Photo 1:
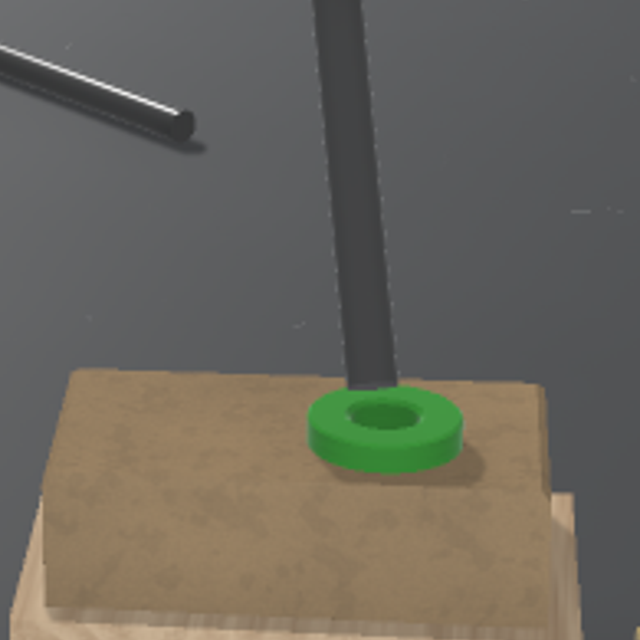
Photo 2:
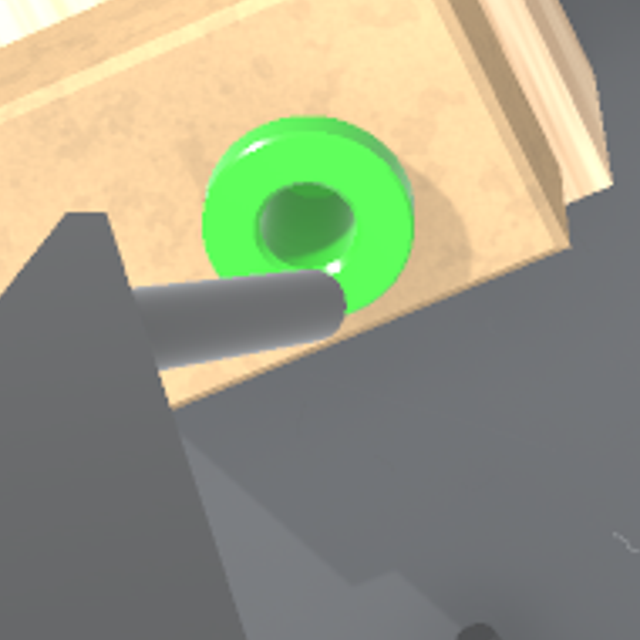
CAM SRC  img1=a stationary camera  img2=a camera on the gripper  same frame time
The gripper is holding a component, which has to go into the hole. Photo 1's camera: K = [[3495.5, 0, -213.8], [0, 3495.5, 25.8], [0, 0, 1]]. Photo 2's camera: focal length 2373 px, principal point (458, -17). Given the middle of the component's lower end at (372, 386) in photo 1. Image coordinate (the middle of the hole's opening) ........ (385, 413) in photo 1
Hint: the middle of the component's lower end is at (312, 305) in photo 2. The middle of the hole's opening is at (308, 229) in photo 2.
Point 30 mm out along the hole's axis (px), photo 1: (386, 221)
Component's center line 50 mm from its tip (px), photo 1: (341, 52)
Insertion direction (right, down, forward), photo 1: [0.04, 0.95, 0.30]
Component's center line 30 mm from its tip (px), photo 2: (196, 322)
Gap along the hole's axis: 6.5 mm
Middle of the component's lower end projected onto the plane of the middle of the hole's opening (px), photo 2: (314, 275)
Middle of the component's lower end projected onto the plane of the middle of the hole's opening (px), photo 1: (372, 427)
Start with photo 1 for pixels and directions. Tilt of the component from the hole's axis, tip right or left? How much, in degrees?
Right, 5.7°
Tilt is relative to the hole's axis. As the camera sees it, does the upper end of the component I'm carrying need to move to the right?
Yes
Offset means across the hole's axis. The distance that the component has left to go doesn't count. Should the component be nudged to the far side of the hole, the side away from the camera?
Yes
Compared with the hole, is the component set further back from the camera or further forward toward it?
Further forward
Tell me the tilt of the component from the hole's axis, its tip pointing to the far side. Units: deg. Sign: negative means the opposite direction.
-31.2
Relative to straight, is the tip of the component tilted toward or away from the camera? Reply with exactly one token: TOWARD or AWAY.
TOWARD
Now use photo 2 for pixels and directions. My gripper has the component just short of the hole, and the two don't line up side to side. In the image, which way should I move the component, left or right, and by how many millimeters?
Left, 1.2 mm
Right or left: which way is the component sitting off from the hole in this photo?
right
